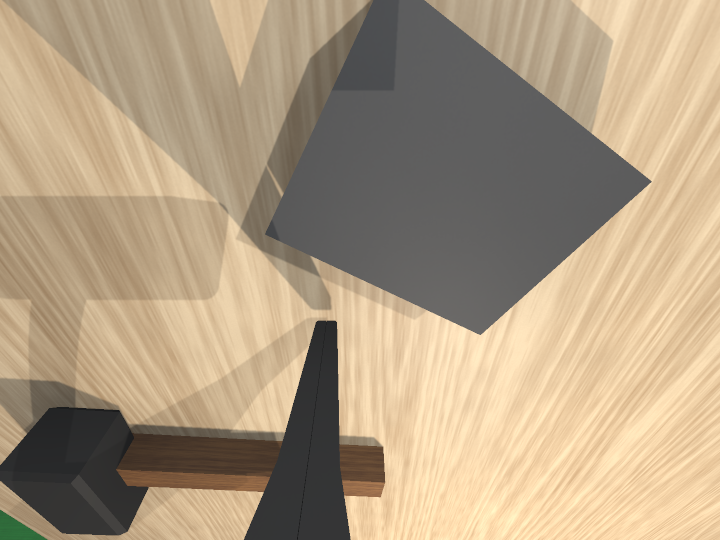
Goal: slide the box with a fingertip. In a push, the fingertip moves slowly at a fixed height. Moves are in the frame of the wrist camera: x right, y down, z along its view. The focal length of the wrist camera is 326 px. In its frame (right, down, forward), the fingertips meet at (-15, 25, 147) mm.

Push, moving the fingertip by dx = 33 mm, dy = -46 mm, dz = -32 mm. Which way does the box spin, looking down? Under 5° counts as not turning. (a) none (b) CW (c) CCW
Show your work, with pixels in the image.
The push goes from (327, 324) to (410, 208).
In the image, it goes mostly up.
The center of mass is at (437, 189). Projected to the push's height, it's at (433, 180).
The push's line passes through the center of mass.
Pushing up, through the center of mass, slides it with almost no turn.
Answer: a
